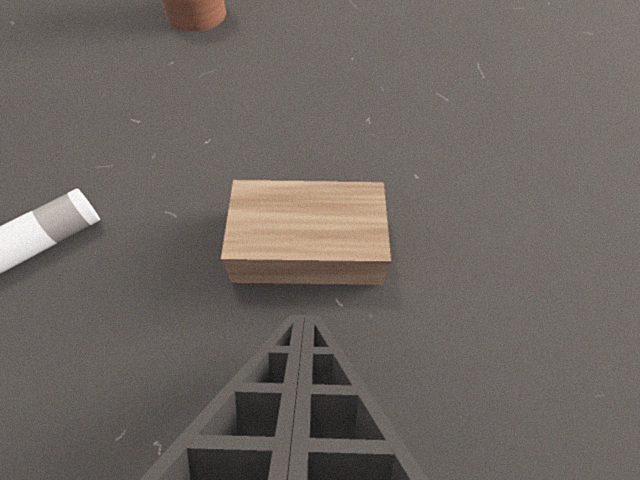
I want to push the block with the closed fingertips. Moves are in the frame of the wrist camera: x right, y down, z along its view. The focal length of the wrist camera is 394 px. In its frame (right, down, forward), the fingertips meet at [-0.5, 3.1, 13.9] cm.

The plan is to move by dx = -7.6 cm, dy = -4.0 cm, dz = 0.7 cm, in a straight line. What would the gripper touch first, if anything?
Nothing
